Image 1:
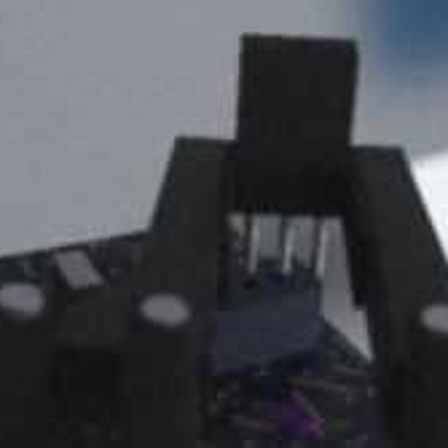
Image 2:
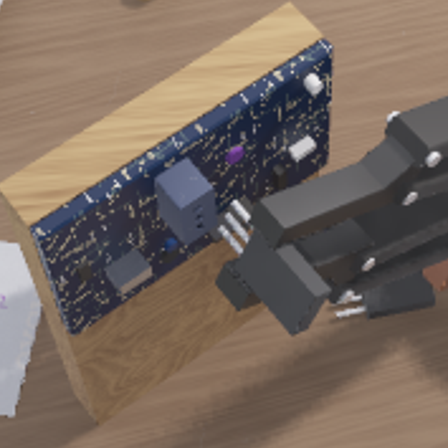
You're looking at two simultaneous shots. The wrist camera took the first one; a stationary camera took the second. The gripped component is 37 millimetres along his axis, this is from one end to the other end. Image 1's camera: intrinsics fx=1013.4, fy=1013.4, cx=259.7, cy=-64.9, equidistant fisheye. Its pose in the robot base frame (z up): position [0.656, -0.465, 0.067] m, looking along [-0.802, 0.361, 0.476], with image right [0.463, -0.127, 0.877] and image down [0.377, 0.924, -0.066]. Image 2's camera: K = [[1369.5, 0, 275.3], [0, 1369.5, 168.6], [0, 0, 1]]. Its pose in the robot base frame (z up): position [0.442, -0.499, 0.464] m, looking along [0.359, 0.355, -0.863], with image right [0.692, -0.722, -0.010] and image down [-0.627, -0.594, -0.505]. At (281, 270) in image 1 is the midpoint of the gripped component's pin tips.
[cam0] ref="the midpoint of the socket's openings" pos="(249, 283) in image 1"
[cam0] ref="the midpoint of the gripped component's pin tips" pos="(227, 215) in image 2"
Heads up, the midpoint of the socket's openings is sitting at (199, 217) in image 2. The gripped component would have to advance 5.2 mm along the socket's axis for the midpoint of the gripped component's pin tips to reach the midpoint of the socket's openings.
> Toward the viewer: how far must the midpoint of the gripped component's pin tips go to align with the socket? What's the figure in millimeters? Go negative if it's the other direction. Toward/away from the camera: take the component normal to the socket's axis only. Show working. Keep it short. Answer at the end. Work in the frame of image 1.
Image 1: tip at (281, 270), socket at (249, 283)
Image 2: tip at (227, 215), socket at (199, 217)
Let g be the gap along the axis, d the offset away from image 1's camera, and s the offset to the right in image 1
s ≈ 4.9 mm
In image 1 it looks 2.2 mm out along the axis: 0.83 g + 0.55 d - 0.01 s = 2.2
In image 2 it looks 4.5 mm out along the axis: 0.91 g - 0.3 d - 0.29 s = 4.5
Solving: g = 5.2 mm, d = -3.8 mm
Final answer: -3.8
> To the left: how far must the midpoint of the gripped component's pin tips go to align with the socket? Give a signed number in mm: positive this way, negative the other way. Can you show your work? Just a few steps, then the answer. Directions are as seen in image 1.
Tip at (281, 270), socket at (249, 283)
Gap along the axis ≈ 5.2 mm
Pushed straight in, it lands at (279, 298)
Its miss has a component of 31.7 px to the right
Scale that way ≈ 6.46 px/mm
Offset = 31.7 / 6.46 = 4.9 mm
Final answer: 4.9
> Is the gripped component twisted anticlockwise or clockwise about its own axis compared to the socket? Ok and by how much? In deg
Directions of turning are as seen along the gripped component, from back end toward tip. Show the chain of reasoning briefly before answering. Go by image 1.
Across its tip, its midline runs from (242, 268) to (321, 272)
Matched to the socket, that would run from (246, 279) to (315, 262)
So it's rolled about 29° clockwise
Final answer: 29° clockwise
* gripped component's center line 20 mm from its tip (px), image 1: (291, 153)
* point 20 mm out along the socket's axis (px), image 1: (256, 171)
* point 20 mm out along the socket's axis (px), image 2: (243, 269)
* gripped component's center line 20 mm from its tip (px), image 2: (272, 267)
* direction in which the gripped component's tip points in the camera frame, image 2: [-0.61, -0.68, 0.40]
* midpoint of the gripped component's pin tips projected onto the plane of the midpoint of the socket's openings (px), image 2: (215, 202)
